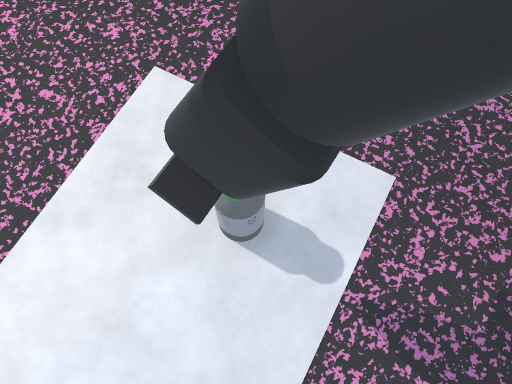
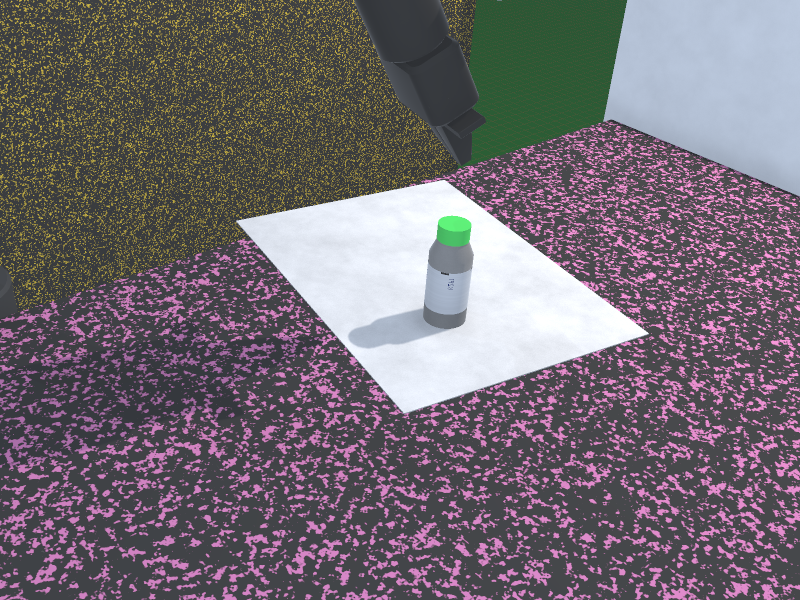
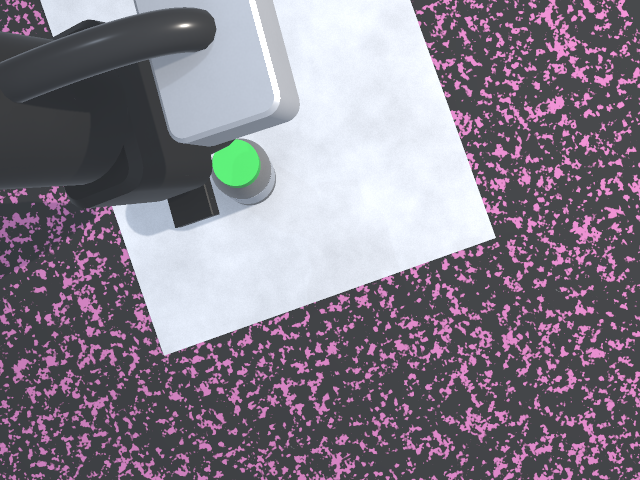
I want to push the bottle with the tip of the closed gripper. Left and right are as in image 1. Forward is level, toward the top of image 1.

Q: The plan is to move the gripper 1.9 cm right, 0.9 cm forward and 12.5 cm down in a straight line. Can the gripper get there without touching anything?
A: No
